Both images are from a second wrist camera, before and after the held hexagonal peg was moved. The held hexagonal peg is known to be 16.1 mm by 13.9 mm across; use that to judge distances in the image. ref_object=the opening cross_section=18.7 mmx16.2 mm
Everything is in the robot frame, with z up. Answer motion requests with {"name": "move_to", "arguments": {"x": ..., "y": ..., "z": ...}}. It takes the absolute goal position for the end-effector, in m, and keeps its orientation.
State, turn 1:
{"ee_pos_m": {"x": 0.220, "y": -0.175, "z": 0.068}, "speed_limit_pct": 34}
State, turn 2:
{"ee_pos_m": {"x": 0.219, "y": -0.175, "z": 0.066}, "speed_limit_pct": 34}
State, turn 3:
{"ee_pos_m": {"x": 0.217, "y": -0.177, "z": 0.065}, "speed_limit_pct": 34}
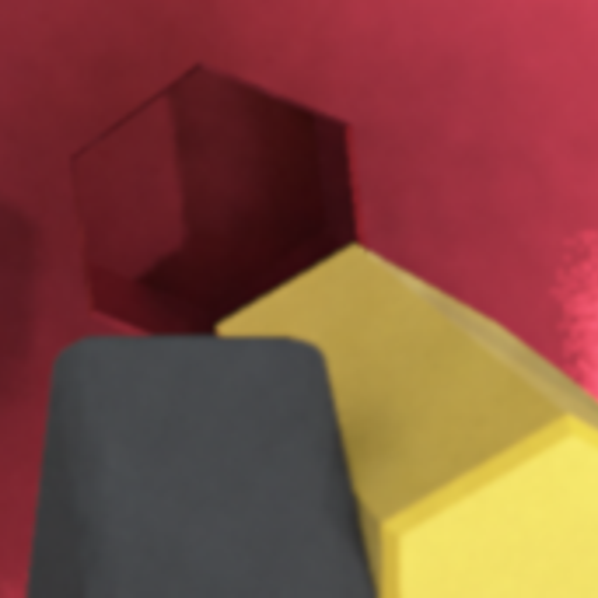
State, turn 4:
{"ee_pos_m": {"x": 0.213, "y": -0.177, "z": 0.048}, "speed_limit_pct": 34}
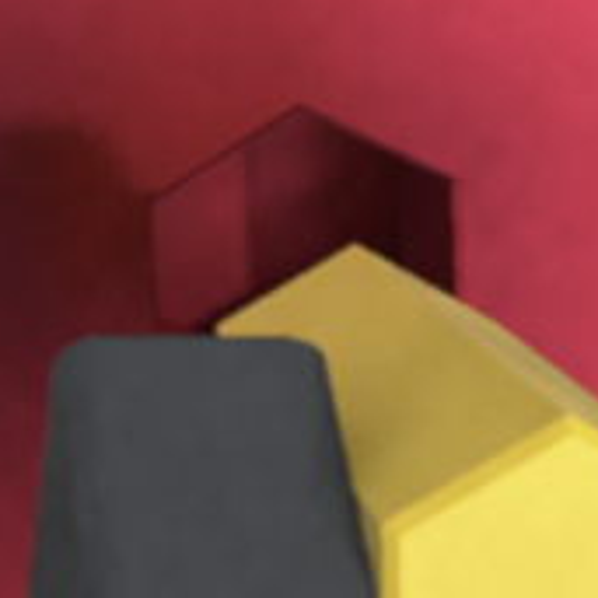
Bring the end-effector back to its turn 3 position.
{"name": "move_to", "arguments": {"x": 0.217, "y": -0.177, "z": 0.065}}
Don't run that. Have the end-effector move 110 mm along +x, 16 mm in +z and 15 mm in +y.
{"name": "move_to", "arguments": {"x": 0.323, "y": -0.162, "z": 0.064}}
